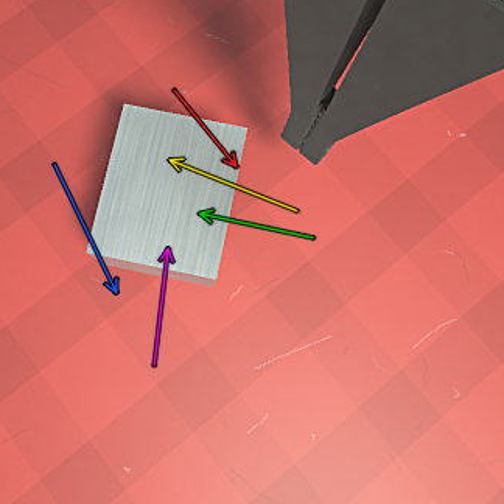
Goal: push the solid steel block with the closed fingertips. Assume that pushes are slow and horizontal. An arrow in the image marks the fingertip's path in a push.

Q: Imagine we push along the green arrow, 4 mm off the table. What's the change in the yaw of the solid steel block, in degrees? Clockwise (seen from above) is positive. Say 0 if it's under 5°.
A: 0
